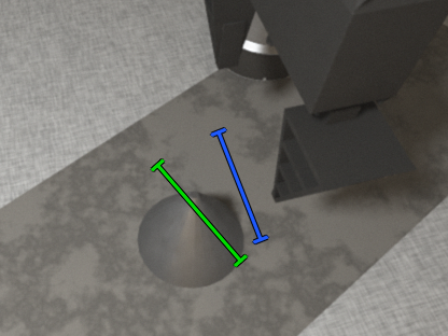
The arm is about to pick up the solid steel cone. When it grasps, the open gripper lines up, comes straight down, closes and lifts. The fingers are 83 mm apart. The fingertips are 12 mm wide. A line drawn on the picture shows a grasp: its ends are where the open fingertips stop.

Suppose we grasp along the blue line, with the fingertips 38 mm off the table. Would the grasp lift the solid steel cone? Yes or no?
No
